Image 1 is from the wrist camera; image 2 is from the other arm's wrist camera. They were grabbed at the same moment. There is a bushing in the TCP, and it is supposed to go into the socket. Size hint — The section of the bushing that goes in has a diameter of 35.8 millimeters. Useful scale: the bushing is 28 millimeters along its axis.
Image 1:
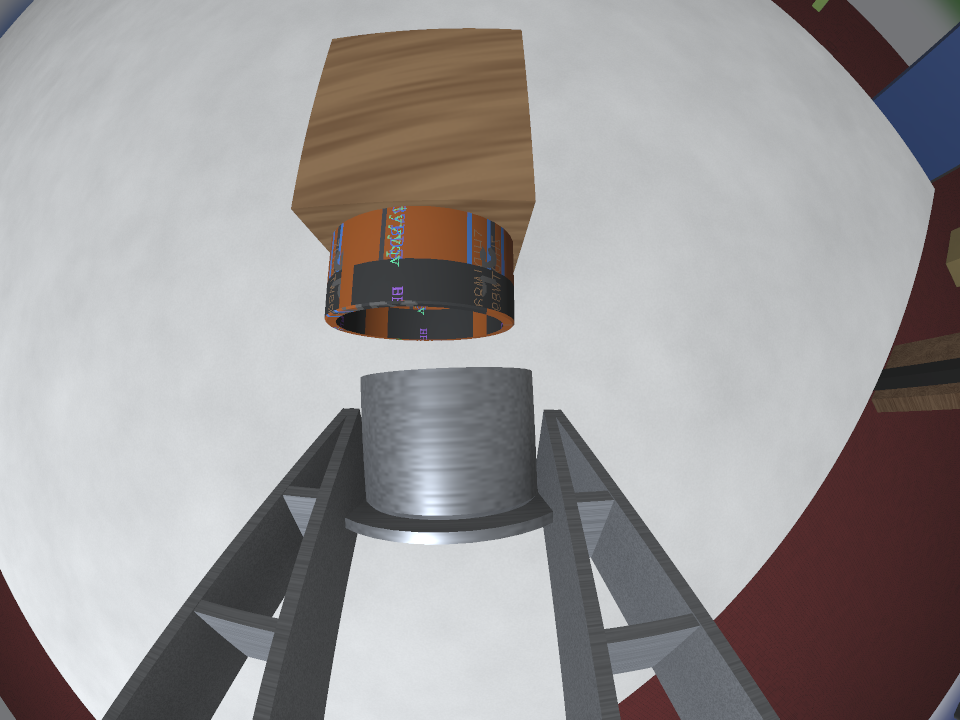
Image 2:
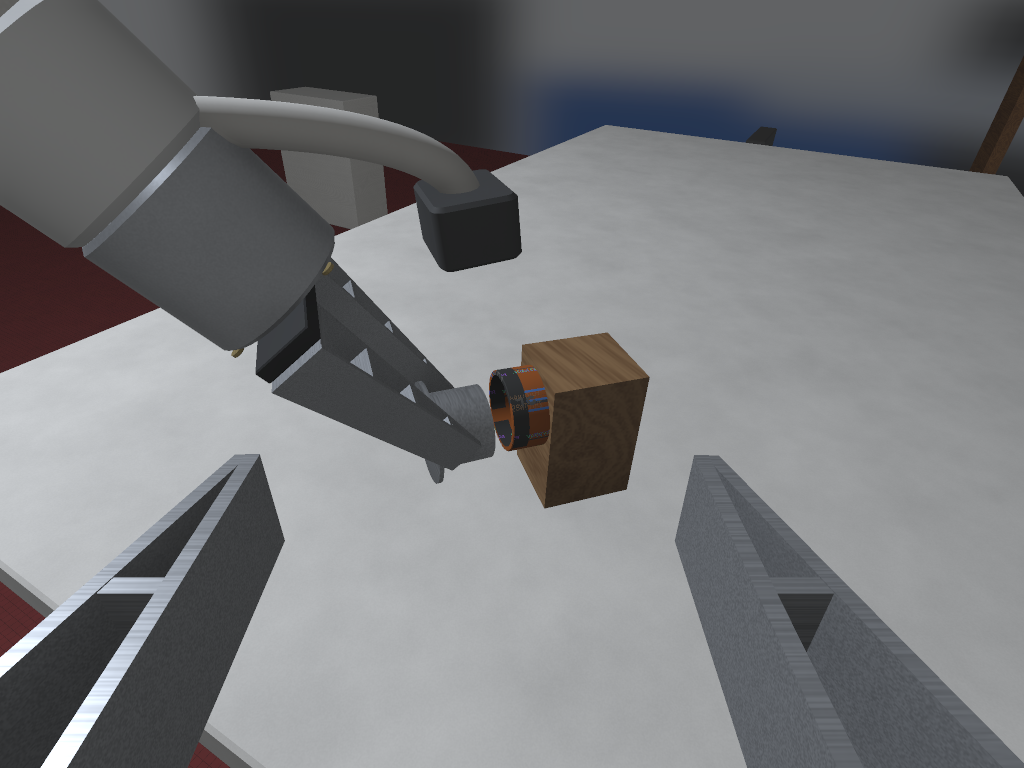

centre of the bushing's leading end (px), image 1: (446, 376)
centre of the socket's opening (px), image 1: (419, 326)
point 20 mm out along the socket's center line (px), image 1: (418, 419)
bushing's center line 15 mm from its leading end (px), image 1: (449, 447)
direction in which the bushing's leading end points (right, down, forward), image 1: [-0.05, -0.99, 0.12]
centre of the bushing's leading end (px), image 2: (482, 420)
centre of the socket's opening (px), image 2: (500, 410)
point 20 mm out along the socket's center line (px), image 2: (461, 417)
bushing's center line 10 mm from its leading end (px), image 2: (462, 424)
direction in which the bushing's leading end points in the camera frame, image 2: [0.93, -0.18, 0.32]
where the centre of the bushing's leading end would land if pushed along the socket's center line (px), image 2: (504, 416)
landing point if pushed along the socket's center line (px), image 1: (446, 325)

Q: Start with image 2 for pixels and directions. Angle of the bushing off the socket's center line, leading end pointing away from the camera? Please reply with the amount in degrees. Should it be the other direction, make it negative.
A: 2.2

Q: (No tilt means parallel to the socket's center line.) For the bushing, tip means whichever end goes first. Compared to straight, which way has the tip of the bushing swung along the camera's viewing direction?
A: Away from the camera

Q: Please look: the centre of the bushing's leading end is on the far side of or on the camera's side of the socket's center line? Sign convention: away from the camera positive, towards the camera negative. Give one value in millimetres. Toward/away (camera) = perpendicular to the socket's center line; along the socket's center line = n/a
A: -5.0

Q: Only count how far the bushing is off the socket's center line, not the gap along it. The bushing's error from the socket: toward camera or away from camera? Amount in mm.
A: Toward camera, 5.0 mm.

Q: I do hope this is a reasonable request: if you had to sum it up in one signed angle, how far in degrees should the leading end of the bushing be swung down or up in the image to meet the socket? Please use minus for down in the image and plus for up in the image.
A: -1.7°

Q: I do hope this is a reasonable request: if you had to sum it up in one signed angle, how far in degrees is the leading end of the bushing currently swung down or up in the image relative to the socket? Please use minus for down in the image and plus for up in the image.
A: +1.7°
